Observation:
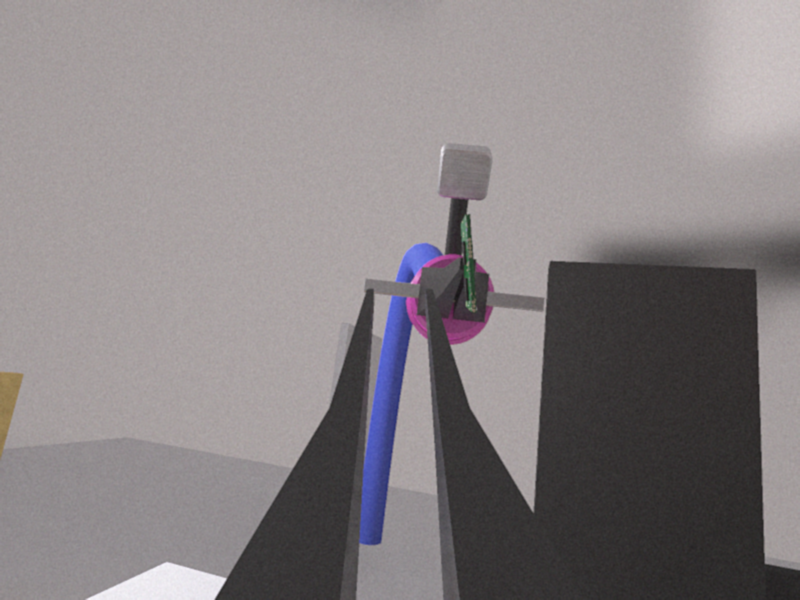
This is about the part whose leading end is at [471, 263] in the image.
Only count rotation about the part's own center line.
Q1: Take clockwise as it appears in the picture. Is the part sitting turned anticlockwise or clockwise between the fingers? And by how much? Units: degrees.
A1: 10° anticlockwise
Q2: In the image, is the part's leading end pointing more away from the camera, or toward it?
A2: toward
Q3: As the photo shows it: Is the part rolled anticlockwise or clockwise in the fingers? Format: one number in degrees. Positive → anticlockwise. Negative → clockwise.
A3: 10
